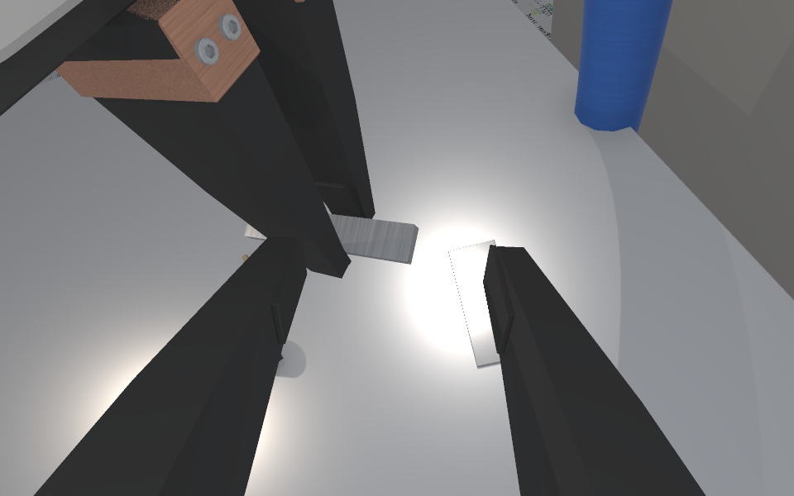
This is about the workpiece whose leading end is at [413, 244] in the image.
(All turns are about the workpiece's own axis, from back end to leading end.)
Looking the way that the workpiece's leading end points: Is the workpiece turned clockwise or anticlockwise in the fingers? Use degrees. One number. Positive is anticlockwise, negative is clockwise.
-21

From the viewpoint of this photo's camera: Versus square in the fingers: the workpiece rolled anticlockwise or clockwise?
anticlockwise
